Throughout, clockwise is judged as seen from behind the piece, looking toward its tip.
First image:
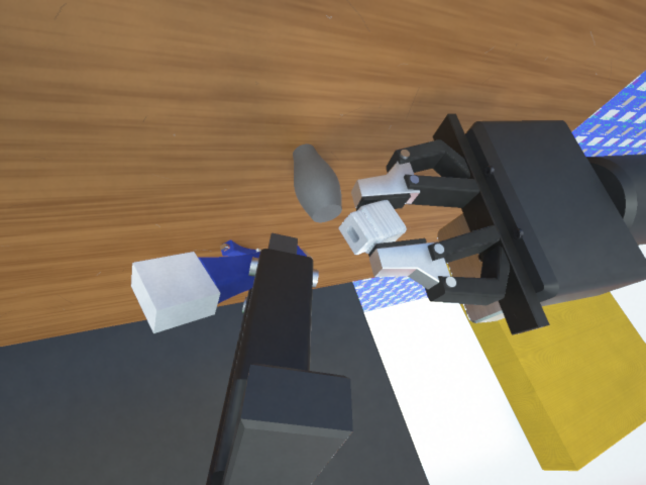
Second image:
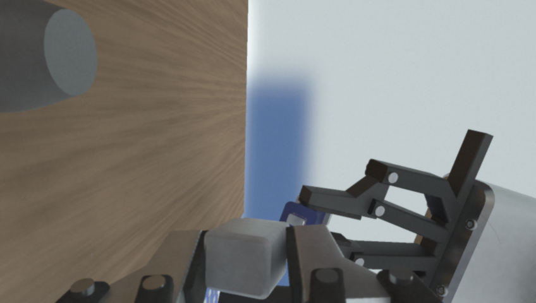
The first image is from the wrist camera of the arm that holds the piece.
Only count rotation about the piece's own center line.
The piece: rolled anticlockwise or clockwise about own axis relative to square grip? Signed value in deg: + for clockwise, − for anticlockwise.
0
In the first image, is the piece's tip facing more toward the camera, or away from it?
away
